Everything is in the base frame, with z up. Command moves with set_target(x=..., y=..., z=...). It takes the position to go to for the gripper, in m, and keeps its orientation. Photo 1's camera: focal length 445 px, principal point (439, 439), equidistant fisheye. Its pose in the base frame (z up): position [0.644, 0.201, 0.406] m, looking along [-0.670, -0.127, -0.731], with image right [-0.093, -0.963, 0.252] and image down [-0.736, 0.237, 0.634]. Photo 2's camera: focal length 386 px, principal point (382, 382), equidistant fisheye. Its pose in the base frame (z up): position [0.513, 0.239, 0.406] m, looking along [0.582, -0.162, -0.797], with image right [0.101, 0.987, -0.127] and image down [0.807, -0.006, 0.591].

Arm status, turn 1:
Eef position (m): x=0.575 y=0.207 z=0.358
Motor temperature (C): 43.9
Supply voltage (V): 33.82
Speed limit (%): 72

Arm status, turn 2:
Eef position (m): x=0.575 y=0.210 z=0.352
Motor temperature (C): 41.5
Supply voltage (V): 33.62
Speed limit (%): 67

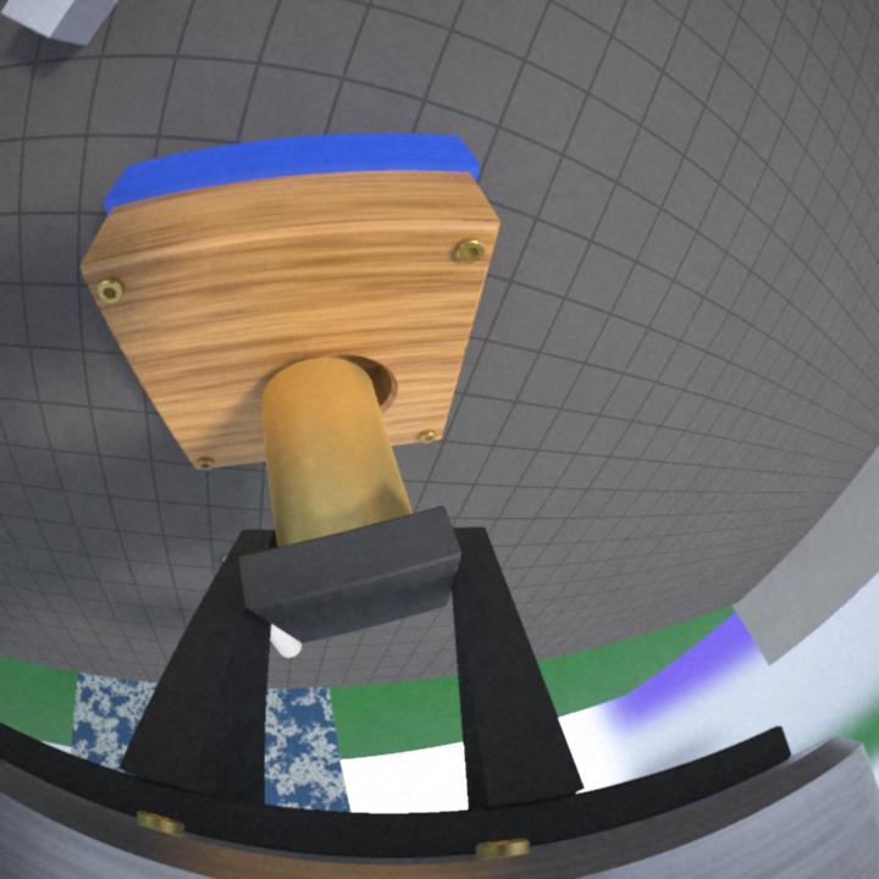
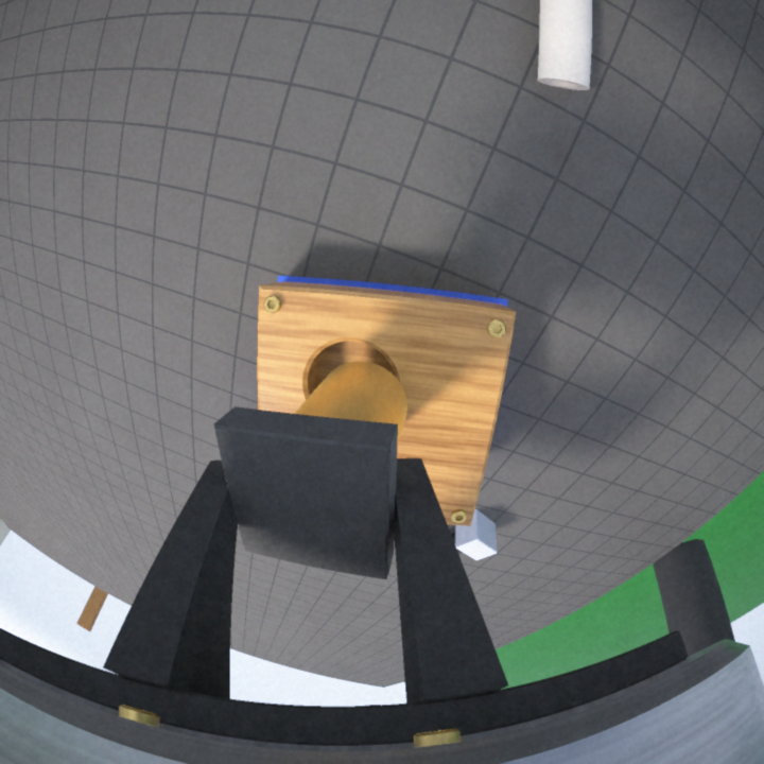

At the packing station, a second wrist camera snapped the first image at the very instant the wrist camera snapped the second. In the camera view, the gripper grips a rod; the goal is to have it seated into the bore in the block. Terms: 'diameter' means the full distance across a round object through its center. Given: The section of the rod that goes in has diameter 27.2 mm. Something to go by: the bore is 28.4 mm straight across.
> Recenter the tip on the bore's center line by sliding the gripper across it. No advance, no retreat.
set_target(x=0.571, y=0.206, z=0.351)
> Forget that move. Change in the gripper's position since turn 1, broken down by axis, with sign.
x=0.000 y=0.003 z=-0.006
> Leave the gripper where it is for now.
set_target(x=0.575, y=0.210, z=0.352)
